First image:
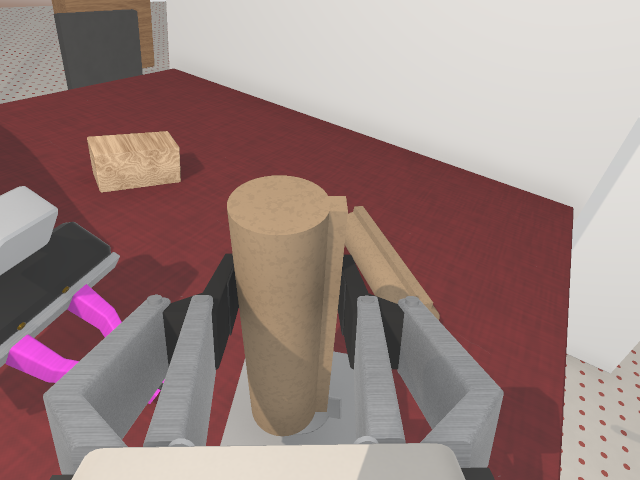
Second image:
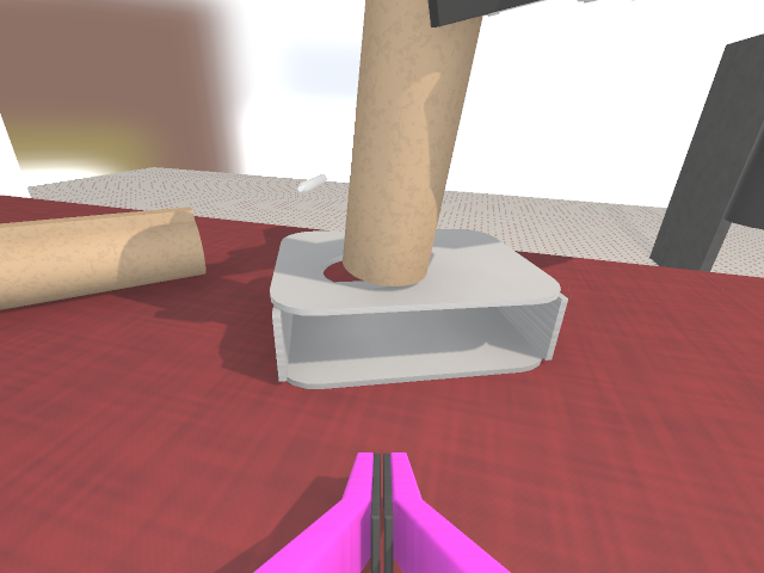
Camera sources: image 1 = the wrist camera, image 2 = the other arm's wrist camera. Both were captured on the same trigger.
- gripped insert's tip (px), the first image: (284, 404)
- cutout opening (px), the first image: (297, 400)
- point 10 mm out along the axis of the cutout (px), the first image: (299, 390)
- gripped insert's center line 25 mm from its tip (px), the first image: (283, 380)
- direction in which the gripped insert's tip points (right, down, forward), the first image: [-0.04, 0.76, 0.64]
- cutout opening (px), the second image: (367, 268)
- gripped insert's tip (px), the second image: (384, 264)
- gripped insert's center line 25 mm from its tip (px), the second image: (393, 209)
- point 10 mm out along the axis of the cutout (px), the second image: (367, 247)
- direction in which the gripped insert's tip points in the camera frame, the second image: [-0.13, 0.86, 0.50]
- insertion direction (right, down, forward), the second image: [-0.03, 0.91, 0.42]
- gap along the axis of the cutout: 5 mm
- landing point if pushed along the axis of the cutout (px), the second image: (384, 274)
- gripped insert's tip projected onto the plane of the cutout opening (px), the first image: (283, 408)
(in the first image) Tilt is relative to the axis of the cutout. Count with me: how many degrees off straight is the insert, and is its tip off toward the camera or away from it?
5 degrees, away from the camera.
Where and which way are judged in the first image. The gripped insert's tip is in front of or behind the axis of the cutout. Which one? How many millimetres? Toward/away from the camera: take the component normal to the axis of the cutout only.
in front, 7 mm
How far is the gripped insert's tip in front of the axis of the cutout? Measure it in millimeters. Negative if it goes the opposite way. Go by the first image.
7
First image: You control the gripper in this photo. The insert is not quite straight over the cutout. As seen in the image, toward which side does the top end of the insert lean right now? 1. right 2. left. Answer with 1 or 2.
2
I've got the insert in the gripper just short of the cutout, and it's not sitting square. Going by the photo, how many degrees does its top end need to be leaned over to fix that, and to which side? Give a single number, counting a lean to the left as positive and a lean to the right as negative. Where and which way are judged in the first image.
-6°
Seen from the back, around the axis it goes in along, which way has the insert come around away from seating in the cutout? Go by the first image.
Counterclockwise
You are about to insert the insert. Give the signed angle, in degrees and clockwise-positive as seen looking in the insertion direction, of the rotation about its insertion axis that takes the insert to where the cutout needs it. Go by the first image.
+7°
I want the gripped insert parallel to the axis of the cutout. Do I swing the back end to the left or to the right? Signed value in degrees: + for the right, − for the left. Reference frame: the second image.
-6
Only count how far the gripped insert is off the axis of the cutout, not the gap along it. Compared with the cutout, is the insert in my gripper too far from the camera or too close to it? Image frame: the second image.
It's too close to the camera.
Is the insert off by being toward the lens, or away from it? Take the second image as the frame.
Toward the lens, 6 mm.
